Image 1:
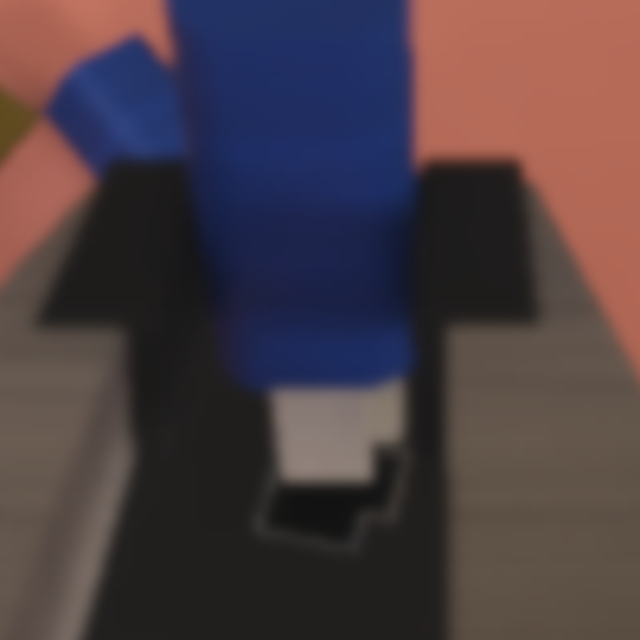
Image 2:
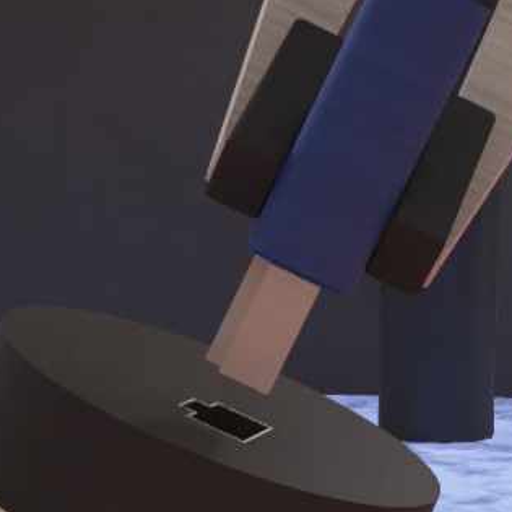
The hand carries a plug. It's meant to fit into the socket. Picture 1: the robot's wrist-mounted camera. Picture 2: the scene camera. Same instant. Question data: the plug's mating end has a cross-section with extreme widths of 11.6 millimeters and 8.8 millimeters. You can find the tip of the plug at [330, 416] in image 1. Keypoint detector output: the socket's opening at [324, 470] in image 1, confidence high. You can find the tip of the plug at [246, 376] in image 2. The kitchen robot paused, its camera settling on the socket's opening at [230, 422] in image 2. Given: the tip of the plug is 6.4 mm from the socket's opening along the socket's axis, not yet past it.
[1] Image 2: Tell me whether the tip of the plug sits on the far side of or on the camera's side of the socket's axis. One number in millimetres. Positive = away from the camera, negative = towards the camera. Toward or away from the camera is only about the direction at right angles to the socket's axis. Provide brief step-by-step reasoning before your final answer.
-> Image 2: leading end at [246, 376], socket at [230, 422]
Image 1: leading end at [330, 416], socket at [324, 470]
Let g be the gap along the axis, d the offset away from image 2's camera, and s the offset to the right in image 2
s ≈ -0.3 mm
In image 2 it looks 5.9 mm out along the axis: 0.97 g + 0.23 d = 5.9
In image 1 it looks 4.1 mm out along the axis: 0.5 g - 0.87 d - 0.01 s = 4.1
Solving: g = 6.3 mm, d = -1.1 mm
=> -1.1
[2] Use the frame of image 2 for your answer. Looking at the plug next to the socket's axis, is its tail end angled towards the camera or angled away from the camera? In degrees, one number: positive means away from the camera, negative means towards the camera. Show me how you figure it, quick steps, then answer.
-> If it were straight, the plug would be seen about 78° from end-on
It's seen about 79° from end-on
Its tail end leans 79 - 78 = 1° away from the camera, so its leading end points towards the camera
=> +1
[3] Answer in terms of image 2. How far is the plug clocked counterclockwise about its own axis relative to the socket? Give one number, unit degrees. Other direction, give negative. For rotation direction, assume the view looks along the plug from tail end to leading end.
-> +12
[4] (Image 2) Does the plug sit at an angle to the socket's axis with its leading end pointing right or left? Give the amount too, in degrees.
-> 4° left
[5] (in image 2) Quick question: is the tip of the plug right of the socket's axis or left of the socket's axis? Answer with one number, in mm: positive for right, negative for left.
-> -0.3
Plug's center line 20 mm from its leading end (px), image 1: [317, 270]
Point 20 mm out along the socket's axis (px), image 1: [329, 330]
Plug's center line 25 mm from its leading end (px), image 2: [335, 194]
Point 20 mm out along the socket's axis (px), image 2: [290, 274]
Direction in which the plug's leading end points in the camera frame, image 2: [-0.44, 0.89, 0.12]
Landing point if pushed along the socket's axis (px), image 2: [227, 423]
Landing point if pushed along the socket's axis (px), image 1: [328, 458]
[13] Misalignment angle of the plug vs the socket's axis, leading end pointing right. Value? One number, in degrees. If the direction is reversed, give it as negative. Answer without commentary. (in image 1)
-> +4
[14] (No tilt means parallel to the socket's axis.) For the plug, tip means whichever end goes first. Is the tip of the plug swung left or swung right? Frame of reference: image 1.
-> It's swung right.
